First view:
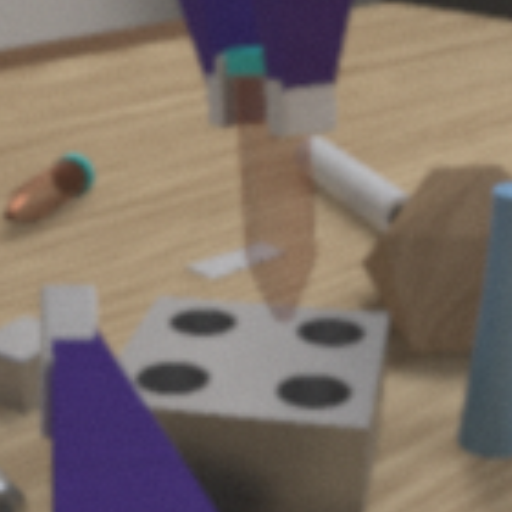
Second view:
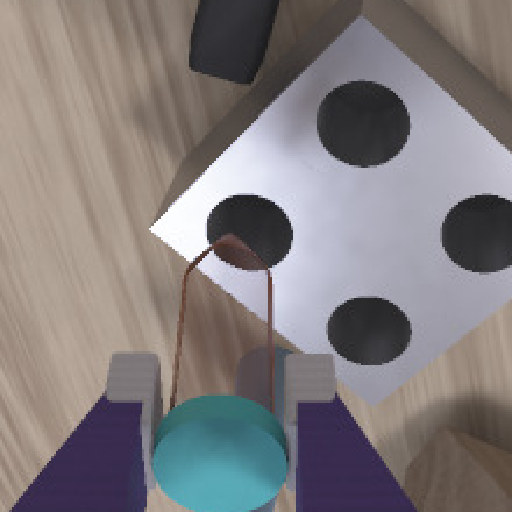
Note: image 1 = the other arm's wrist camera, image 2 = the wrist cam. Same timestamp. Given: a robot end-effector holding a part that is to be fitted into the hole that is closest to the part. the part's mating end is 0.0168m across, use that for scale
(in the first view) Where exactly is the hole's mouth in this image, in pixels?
(313, 391)
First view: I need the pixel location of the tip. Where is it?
(283, 320)
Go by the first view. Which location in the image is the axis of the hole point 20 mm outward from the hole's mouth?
(317, 318)
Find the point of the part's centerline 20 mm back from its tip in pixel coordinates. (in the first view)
(279, 238)
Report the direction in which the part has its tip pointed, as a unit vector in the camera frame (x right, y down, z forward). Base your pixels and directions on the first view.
[0.09, 0.98, 0.16]
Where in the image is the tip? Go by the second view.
(229, 243)
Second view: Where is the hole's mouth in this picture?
(249, 233)
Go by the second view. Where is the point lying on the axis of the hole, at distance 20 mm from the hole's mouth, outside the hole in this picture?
(234, 281)
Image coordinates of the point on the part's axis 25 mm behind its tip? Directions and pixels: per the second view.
(226, 315)
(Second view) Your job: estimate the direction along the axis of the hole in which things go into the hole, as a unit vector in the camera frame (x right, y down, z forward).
[0.14, -0.52, 0.84]
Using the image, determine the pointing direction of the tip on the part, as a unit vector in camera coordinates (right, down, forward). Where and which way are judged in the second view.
[0.00, -0.53, 0.85]
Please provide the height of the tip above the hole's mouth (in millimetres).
21.8
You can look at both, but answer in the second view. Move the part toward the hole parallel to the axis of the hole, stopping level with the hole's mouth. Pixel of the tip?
(246, 192)
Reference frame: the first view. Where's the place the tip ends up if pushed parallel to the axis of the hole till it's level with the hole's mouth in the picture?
(280, 401)
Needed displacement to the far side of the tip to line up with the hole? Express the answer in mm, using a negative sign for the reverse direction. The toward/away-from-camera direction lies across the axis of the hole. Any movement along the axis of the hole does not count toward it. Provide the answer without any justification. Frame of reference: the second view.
9.5
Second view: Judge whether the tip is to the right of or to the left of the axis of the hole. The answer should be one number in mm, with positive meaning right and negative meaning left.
-3.2
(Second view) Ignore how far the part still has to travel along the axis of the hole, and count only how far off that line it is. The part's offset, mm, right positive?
-3.2 mm
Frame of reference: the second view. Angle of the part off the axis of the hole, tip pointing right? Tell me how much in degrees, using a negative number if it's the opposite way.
-8
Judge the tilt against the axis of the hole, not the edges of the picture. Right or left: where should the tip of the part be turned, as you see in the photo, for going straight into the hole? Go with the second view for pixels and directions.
right
